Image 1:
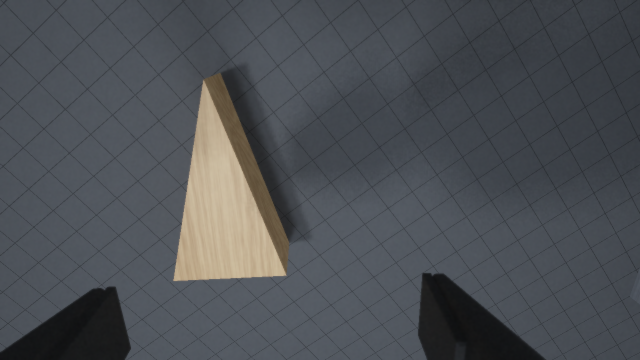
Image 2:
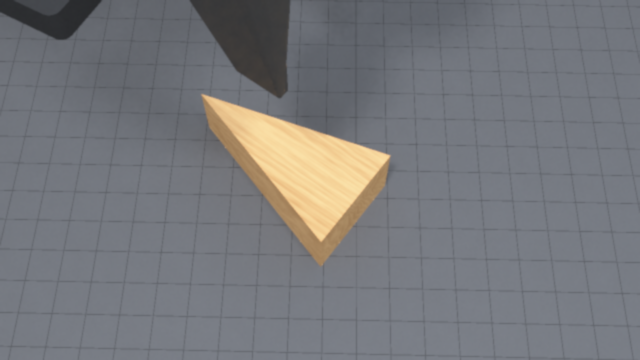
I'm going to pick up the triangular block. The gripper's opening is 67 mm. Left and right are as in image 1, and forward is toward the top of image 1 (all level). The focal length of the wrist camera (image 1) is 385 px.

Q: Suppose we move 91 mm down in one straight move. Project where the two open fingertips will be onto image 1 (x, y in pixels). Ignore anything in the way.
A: (214, 179) and (364, 173)

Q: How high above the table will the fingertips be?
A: -2 mm

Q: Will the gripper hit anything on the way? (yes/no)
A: yes

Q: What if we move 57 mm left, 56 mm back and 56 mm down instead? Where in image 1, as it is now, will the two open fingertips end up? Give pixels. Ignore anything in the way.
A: (67, 340) and (232, 332)

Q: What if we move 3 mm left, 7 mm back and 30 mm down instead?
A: (161, 269) and (380, 259)

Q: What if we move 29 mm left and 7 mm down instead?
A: (15, 301) and (295, 289)
